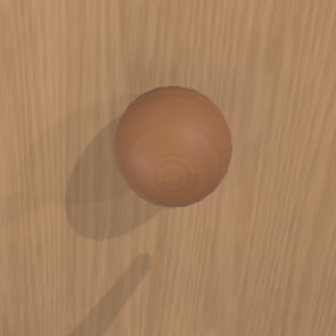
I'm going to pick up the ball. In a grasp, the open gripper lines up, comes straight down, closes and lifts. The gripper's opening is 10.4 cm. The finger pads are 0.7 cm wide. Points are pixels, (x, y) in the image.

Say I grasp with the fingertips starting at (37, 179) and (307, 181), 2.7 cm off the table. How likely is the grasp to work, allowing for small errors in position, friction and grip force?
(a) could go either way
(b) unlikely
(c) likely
a
